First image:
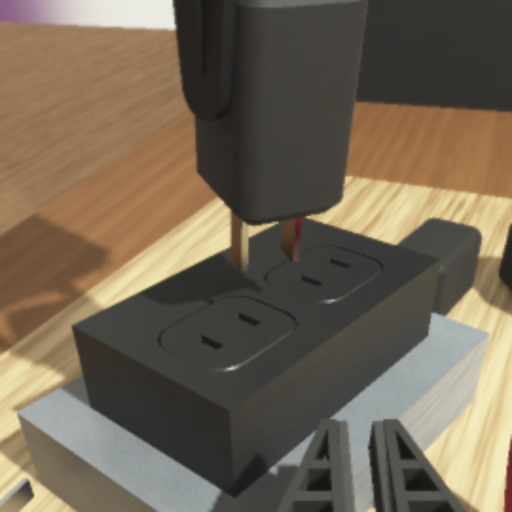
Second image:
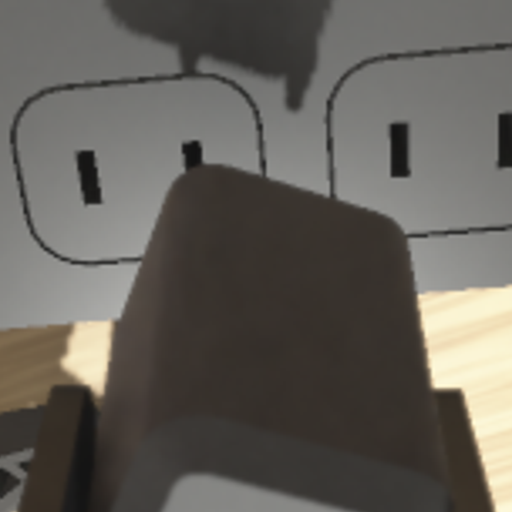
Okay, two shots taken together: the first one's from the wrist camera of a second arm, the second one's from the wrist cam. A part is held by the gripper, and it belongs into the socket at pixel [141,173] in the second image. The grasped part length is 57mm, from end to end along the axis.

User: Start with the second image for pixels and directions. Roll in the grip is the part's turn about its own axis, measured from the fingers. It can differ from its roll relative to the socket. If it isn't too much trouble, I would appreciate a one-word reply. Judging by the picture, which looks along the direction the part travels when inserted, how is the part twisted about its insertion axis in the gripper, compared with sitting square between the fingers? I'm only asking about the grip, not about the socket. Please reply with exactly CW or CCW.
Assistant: CW
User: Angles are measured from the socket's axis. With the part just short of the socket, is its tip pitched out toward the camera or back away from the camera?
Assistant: Out toward the camera
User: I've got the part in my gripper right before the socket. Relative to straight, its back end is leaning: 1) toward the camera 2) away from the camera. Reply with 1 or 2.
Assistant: 2
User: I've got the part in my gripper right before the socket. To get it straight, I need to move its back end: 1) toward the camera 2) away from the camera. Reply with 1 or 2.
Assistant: 1
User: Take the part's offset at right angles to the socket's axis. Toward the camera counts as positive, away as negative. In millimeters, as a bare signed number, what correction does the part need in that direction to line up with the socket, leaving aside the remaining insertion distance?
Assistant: -2.2
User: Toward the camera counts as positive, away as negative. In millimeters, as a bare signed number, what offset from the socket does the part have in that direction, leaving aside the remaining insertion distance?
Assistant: 2.2
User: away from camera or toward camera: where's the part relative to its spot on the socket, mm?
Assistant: toward camera, 2.2 mm
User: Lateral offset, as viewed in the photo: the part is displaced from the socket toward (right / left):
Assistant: Right
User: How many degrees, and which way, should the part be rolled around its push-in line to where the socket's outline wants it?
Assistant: 25° counterclockwise.
